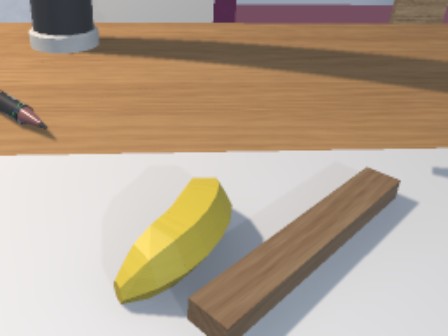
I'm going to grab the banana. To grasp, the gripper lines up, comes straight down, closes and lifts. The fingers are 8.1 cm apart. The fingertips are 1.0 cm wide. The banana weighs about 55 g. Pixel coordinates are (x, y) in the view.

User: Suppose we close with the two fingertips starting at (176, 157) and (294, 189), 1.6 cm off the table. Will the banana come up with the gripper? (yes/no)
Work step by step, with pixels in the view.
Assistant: Way in: clear.
Between the pads: nothing. They close 1.3 cm to the side of it.
Answer: no
